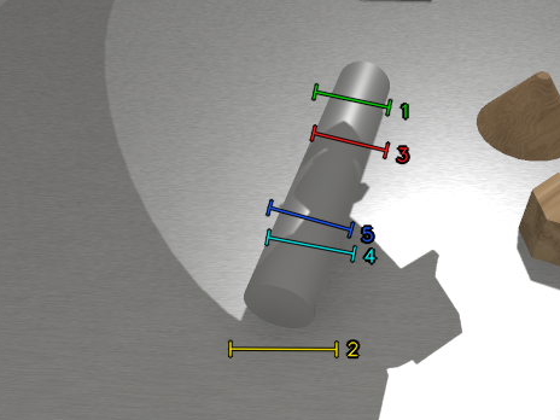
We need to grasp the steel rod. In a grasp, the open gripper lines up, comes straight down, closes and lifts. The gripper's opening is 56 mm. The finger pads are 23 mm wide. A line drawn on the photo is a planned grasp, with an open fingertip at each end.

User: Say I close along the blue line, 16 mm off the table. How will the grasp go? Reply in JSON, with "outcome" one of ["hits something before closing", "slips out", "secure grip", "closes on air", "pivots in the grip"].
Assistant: {"outcome": "pivots in the grip"}
